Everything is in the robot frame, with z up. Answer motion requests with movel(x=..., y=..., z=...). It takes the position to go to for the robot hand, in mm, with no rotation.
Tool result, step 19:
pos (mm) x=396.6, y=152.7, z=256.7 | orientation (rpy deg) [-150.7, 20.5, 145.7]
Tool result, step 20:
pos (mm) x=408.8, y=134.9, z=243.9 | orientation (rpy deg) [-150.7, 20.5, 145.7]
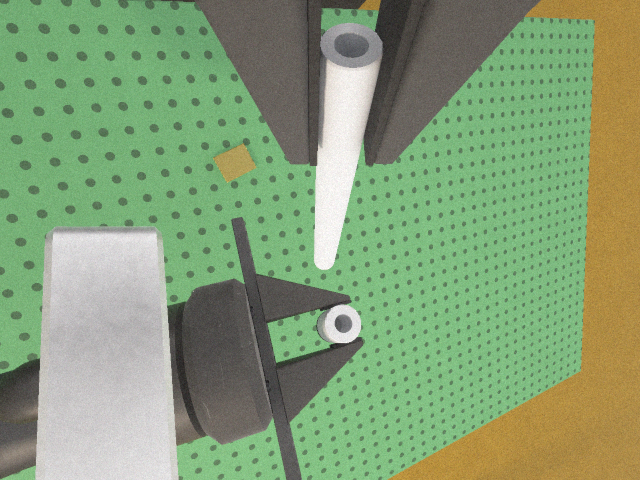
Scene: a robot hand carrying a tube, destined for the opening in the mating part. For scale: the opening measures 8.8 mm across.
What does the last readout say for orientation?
[-150.7, 20.5, 145.7]

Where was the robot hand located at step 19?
x=396.6, y=152.7, z=256.7

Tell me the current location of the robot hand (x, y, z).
x=408.8, y=134.9, z=243.9
